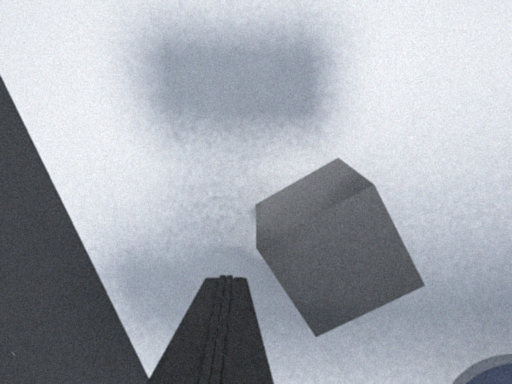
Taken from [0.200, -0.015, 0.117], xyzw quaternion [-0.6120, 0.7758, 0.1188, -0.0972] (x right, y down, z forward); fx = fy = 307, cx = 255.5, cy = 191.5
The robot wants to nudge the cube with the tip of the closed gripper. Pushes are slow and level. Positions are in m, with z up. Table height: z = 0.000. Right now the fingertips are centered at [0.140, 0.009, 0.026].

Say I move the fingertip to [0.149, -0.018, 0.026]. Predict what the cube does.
It slides, and turns clockwise by about 20° (seen from above).

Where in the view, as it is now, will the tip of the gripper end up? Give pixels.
[297, 249]

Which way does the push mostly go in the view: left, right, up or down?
right
